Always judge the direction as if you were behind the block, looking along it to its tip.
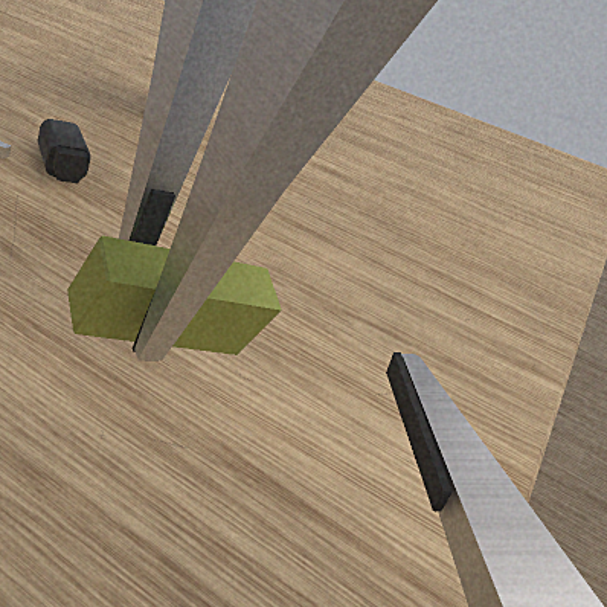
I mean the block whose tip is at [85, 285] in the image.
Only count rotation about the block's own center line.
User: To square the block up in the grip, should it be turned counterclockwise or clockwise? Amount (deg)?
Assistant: Clockwise, 16.4°
